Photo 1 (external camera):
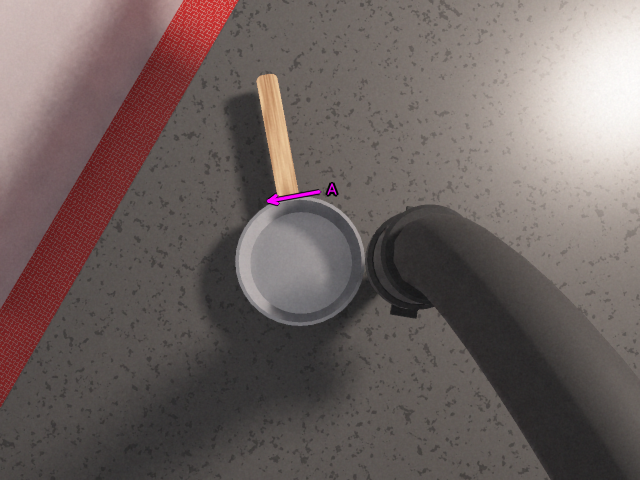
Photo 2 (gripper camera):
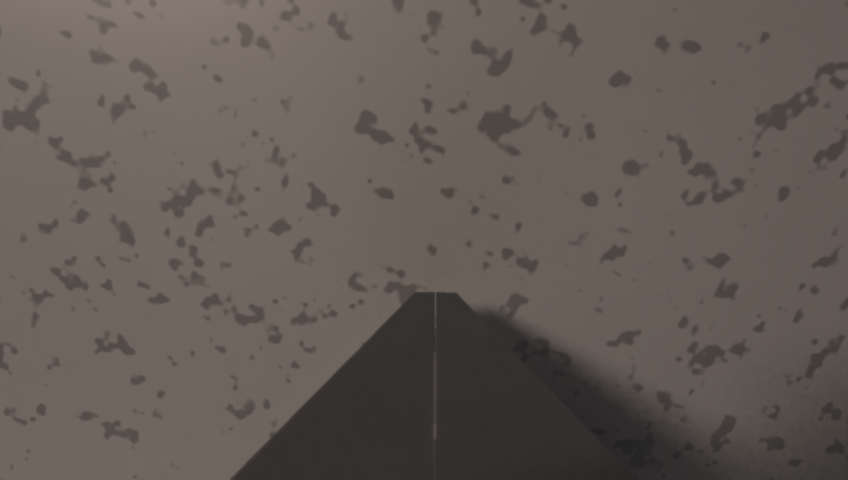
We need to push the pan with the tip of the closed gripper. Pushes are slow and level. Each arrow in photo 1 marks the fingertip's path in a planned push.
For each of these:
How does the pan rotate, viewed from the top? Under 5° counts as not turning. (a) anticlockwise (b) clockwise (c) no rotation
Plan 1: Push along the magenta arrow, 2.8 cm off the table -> a
